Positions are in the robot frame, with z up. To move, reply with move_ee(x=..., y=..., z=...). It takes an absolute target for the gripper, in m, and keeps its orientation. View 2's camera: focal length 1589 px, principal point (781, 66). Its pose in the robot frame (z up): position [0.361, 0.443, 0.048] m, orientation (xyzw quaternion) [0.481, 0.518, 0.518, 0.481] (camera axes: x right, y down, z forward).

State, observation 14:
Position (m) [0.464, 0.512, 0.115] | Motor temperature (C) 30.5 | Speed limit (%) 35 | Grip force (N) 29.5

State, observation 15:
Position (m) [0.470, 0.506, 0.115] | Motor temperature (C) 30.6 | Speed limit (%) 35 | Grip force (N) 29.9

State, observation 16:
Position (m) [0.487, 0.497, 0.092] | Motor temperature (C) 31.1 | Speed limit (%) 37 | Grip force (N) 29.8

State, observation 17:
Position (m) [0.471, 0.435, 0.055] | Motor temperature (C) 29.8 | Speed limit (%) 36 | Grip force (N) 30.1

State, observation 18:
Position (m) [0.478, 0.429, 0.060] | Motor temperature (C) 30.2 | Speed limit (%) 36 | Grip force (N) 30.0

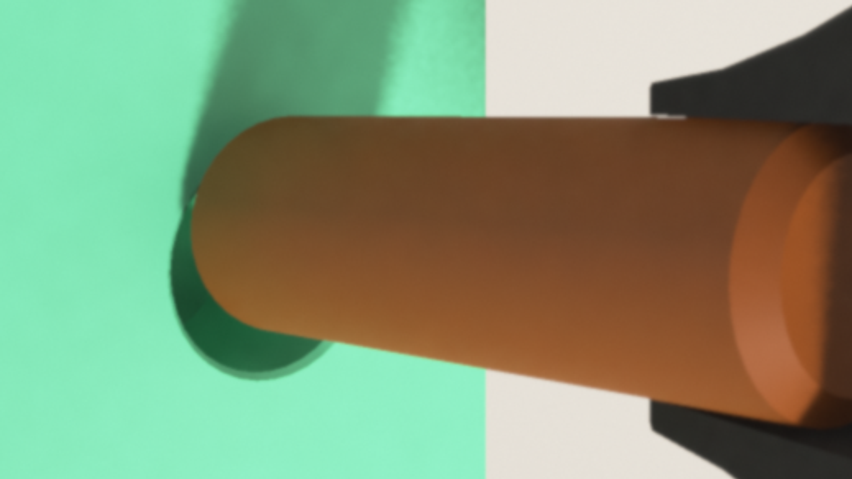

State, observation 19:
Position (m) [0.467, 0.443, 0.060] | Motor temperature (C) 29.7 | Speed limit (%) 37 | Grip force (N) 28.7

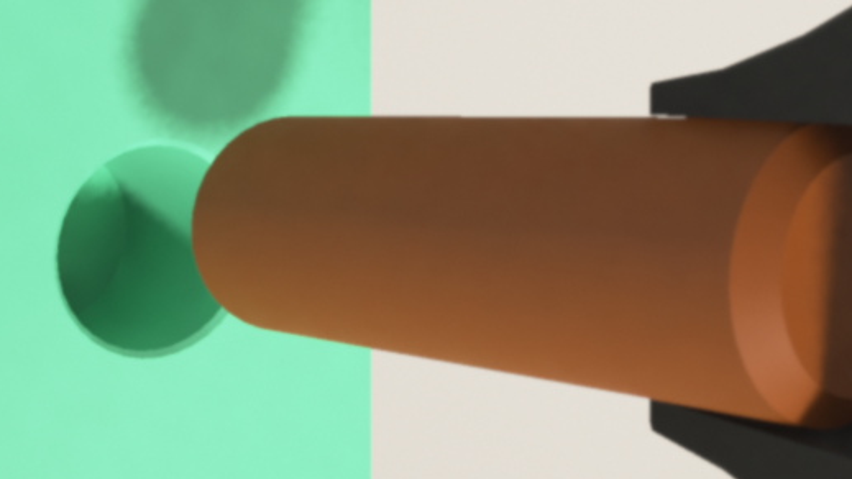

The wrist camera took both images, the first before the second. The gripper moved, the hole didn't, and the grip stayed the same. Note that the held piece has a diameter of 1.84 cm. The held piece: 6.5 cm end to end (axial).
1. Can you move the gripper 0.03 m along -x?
move_ee(x=0.437, y=0.443, z=0.060)
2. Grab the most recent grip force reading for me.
28.7 N
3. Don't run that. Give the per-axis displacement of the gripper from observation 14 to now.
[0.003, -0.069, -0.055]
